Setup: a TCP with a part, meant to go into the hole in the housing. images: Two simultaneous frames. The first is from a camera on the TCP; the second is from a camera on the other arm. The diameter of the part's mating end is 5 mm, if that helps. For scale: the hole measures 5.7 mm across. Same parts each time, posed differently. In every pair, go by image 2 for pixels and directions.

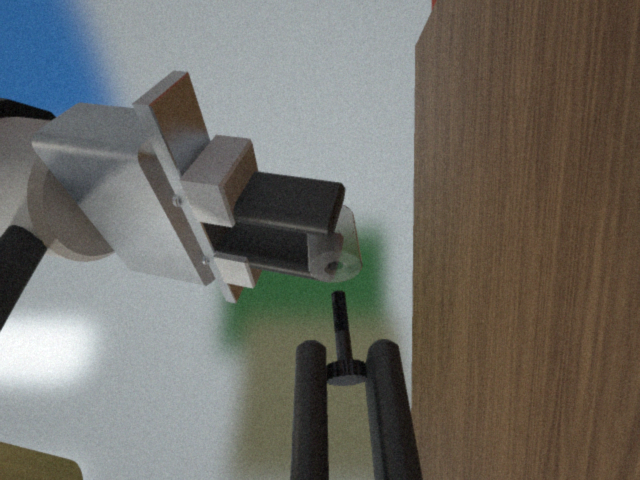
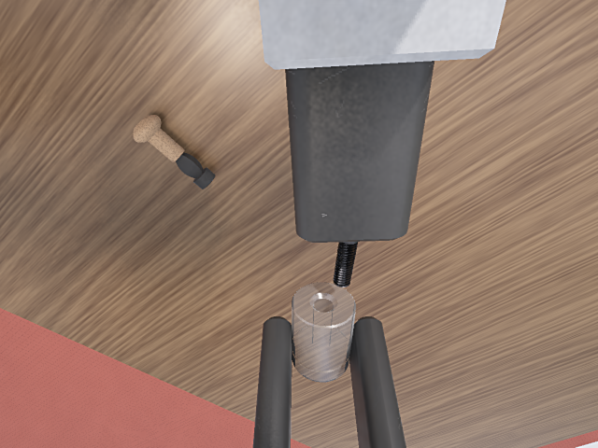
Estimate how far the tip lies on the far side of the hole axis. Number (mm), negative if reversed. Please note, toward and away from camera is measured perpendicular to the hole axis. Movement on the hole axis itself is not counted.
0.9
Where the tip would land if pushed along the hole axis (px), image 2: (339,301)
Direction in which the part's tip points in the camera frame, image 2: [-0.07, 0.87, 0.48]

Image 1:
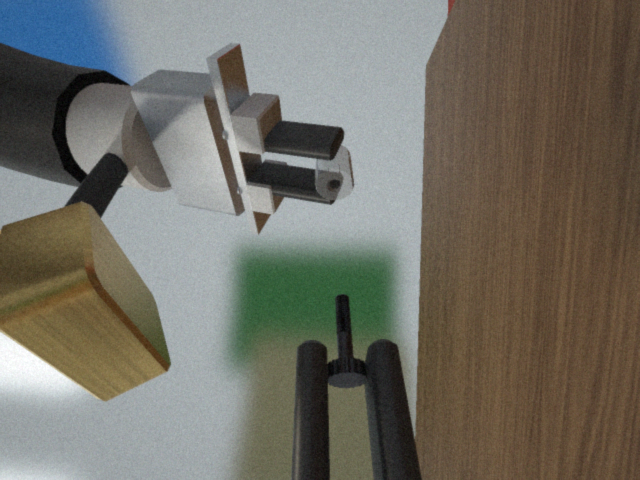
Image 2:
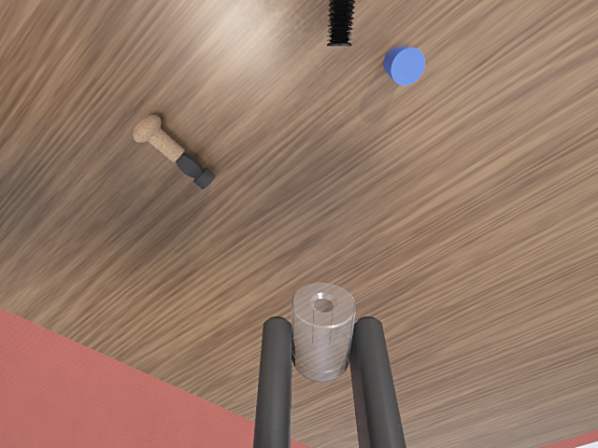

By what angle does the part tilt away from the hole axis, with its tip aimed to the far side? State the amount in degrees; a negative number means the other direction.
0

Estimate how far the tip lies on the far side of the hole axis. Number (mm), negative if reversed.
0.0
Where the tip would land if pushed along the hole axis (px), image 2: (323,302)
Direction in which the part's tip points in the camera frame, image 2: [-0.01, 0.88, 0.48]

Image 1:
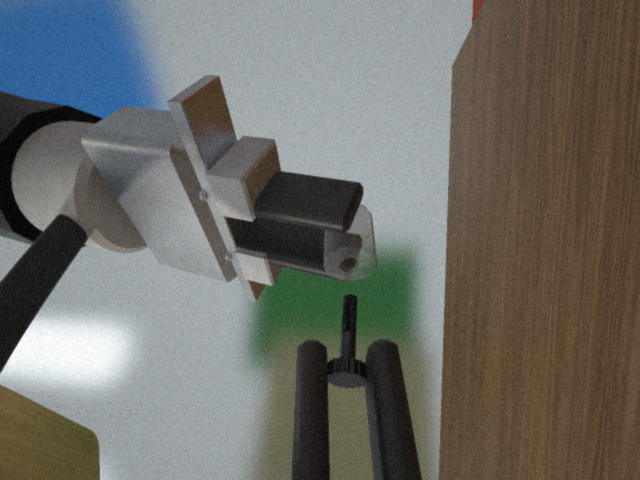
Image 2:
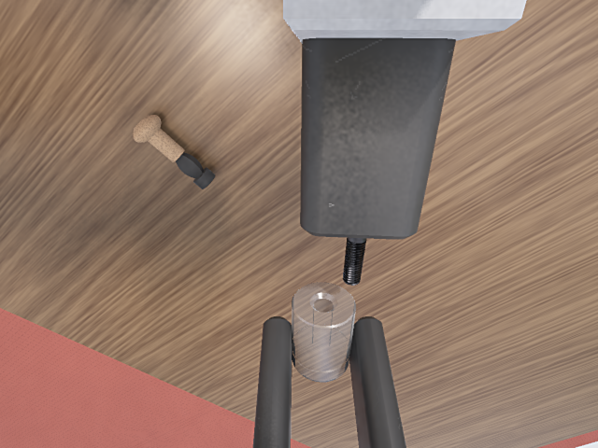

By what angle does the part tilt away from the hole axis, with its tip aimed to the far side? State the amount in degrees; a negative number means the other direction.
4
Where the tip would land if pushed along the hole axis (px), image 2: (348,302)
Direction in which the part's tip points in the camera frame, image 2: [-0.01, 0.84, 0.54]

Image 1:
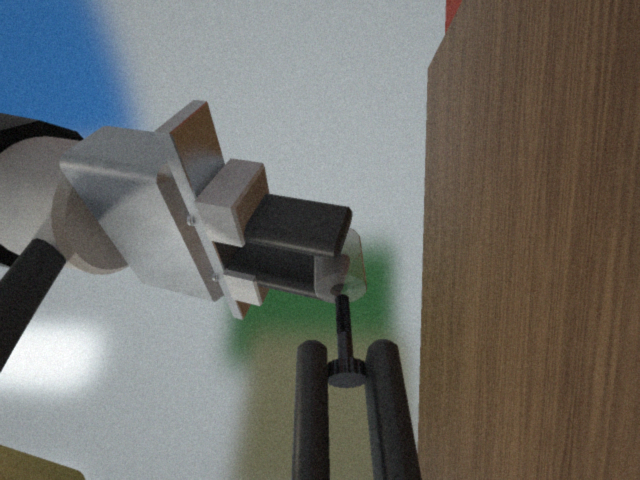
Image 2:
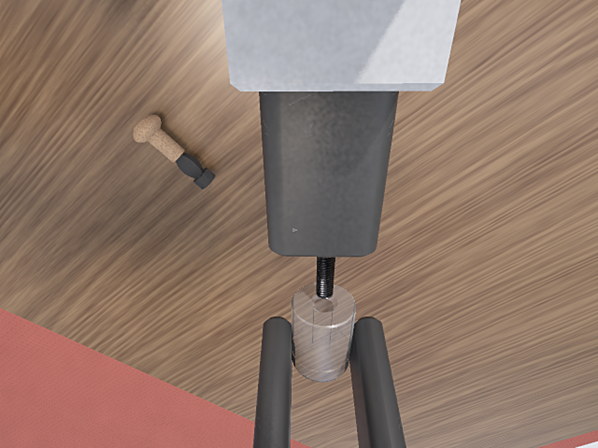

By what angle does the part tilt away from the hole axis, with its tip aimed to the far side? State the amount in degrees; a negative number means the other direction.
1

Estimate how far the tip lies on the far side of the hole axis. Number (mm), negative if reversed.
0.2
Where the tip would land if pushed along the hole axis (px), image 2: (323,301)
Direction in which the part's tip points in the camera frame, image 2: [0.00, 0.87, 0.49]

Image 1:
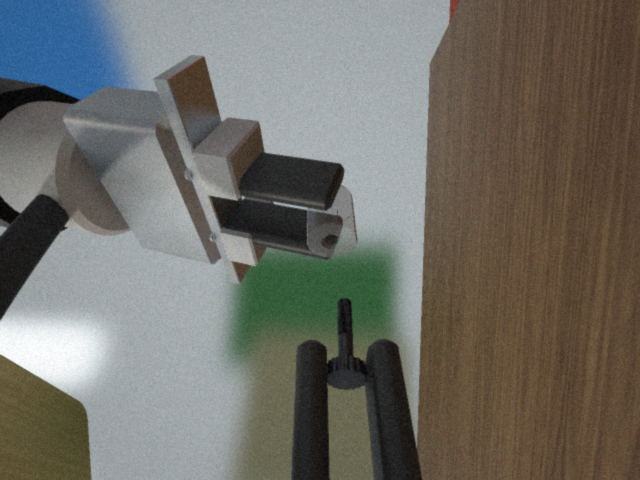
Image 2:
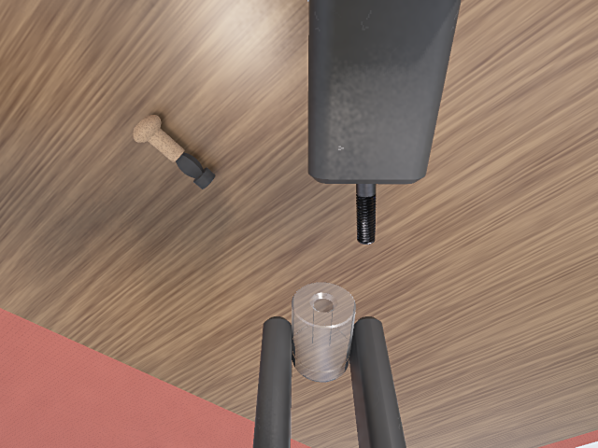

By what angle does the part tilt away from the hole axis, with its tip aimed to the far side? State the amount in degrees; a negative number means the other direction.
4

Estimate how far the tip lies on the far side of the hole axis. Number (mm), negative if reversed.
5.7
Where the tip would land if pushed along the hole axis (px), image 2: (358,293)
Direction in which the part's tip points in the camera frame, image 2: [0.11, 0.85, 0.52]
